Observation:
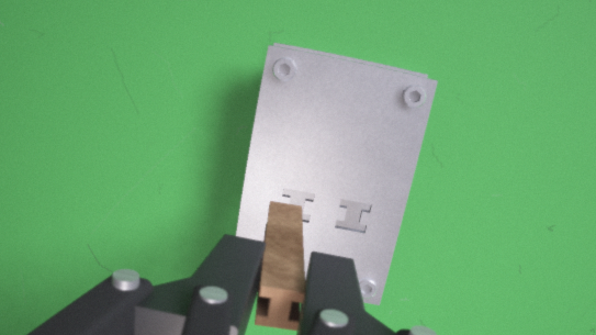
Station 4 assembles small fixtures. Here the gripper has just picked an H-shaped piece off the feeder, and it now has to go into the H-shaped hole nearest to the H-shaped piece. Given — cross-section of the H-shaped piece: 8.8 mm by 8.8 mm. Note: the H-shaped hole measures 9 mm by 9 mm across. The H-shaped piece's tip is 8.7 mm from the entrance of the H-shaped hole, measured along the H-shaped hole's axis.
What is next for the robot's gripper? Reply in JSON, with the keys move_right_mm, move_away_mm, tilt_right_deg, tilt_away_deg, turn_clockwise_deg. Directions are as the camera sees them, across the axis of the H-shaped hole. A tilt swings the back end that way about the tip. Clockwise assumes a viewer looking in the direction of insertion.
{"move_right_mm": 3.0, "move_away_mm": -1.2, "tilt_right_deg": -3, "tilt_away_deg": 0, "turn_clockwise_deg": 0}
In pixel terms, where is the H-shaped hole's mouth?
(296, 205)
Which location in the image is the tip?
(283, 217)
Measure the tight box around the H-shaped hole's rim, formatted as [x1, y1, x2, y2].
[278, 188, 314, 222]
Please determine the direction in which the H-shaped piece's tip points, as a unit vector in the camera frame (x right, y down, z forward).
[-0.11, -0.41, 0.91]
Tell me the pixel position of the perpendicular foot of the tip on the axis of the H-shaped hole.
(294, 216)
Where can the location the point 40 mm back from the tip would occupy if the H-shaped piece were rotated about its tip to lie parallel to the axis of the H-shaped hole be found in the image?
(269, 283)
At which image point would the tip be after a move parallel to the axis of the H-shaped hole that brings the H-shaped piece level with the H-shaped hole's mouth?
(285, 207)
